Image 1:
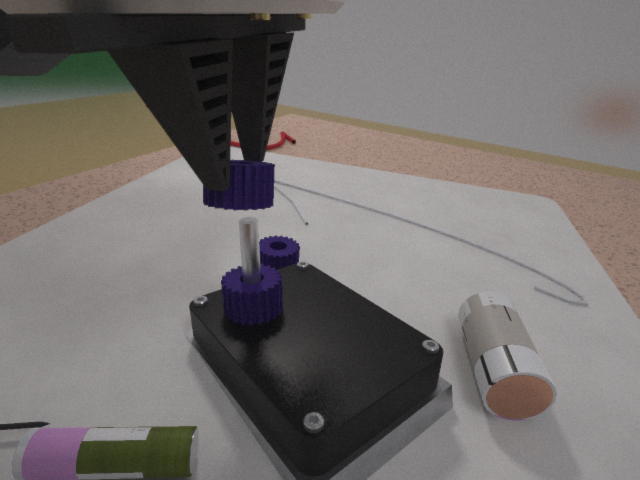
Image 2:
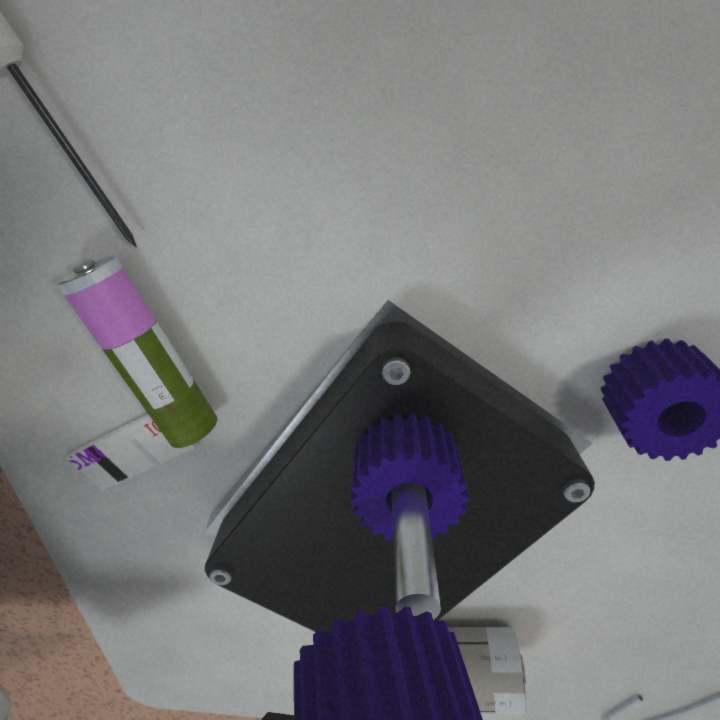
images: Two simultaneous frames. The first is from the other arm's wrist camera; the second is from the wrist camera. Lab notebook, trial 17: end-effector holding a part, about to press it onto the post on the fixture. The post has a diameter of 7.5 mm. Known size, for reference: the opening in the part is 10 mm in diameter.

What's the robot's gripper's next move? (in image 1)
Tilt the part's rear end 4° left and 9° to the near side, pivoting on its leading end. Shift the part 3.0 mm right and 6.2 mm to the far side. Then guide it straight on.
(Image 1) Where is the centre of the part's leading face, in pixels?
(239, 203)
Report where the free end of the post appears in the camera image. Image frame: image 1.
(248, 220)
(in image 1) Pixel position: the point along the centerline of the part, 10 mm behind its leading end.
(239, 176)
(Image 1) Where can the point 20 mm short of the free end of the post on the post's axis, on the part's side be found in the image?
(245, 170)
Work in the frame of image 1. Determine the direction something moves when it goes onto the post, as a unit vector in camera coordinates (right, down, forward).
[-0.02, 0.91, 0.41]
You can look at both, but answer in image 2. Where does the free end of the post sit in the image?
(418, 609)
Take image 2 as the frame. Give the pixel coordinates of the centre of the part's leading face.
(376, 662)
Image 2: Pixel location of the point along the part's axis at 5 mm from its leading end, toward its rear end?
(382, 697)
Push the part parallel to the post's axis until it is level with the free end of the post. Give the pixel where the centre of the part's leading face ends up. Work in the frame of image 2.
(376, 608)
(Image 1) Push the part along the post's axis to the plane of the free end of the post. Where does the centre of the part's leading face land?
(240, 226)
